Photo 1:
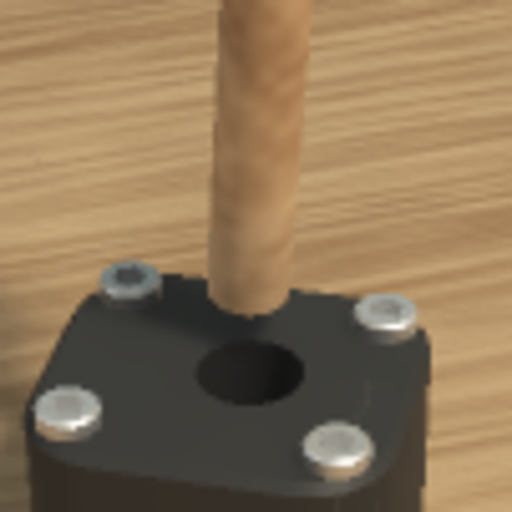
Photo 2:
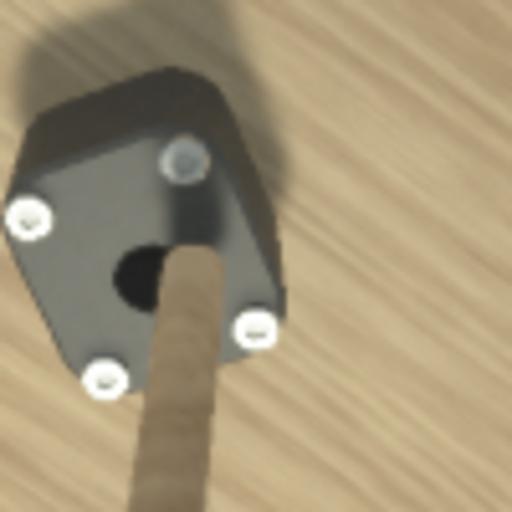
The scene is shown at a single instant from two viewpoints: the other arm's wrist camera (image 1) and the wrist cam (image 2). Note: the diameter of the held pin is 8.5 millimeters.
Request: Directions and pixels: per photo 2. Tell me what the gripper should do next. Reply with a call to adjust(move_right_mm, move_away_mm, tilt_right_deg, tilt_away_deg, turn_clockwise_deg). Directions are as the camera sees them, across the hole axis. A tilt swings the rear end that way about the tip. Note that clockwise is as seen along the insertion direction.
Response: adjust(-5.8, 4.7, 4, -7, 0)
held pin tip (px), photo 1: [247, 287]
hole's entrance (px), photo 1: [250, 372]
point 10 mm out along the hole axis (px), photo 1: [249, 287]
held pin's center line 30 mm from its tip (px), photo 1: [264, 34]
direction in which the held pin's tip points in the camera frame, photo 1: [-0.03, 0.58, 0.82]
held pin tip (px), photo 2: [194, 270]
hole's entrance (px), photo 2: [152, 279]
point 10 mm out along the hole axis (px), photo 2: [150, 317]
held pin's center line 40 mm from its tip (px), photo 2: [168, 491]
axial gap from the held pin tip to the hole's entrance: 0.5 cm
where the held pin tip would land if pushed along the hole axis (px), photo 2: [194, 251]
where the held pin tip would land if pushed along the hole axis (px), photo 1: [248, 330]
